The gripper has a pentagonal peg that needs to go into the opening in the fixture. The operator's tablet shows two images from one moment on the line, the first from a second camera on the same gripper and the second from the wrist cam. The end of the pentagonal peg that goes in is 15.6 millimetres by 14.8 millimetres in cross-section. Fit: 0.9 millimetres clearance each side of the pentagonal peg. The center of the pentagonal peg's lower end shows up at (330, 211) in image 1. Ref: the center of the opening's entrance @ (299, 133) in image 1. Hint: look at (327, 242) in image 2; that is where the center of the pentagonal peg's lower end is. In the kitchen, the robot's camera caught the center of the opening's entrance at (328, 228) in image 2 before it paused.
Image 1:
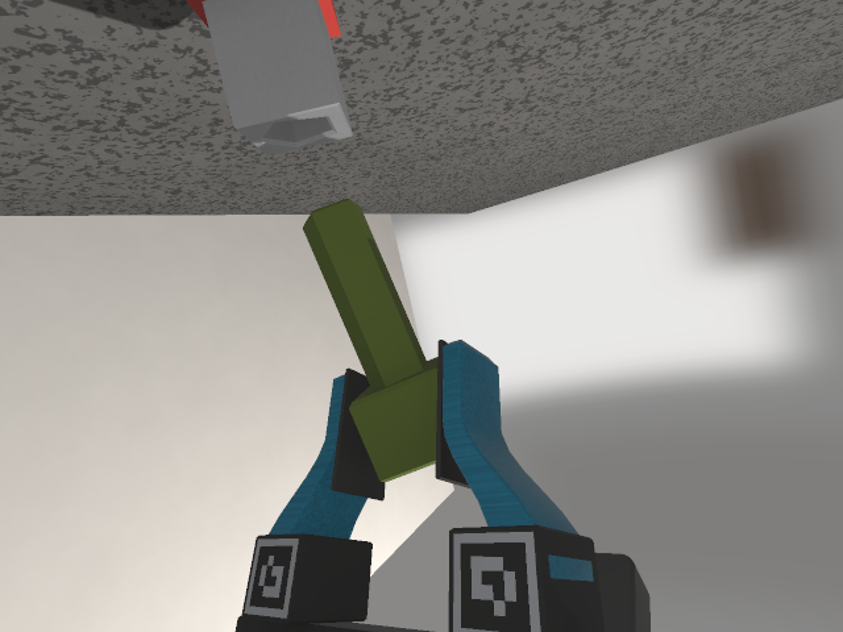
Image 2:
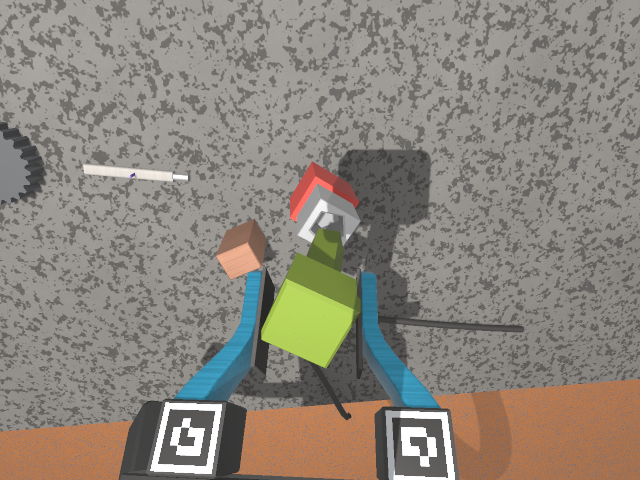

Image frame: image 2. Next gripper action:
Swing the pentagonal peg's rear end 10° right and 5° farther from the camera, pivoting on its tip. Turn it 7° clockwise, as seen from its rear end. Shift the pentagonal peg 2.1 mm right and 1.9 mm farther from the camera. Then slide it straight in.
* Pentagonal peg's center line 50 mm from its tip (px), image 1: (410, 397)
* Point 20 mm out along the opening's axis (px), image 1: (319, 213)
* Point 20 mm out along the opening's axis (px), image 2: (332, 245)
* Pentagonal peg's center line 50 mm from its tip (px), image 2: (313, 301)
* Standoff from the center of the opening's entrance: 20.0 mm
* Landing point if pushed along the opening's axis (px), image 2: (324, 226)
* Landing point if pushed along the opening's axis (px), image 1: (310, 130)

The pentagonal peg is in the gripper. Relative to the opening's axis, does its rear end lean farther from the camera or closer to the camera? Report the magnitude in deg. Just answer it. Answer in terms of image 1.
Closer, 5°
